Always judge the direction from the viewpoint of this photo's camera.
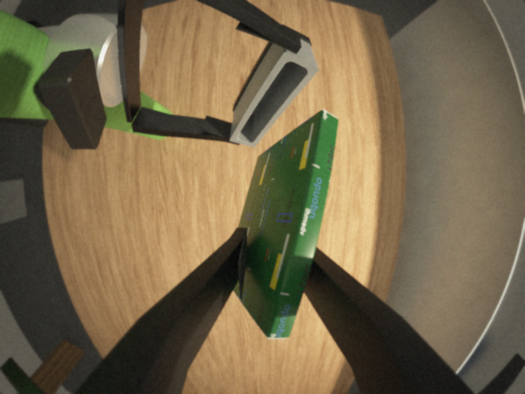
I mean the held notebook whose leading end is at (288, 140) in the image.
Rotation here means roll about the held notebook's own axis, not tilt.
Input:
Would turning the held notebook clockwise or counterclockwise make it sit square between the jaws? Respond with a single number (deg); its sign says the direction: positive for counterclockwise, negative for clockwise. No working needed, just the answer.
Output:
21
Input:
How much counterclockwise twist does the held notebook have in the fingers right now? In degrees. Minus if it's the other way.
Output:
-21
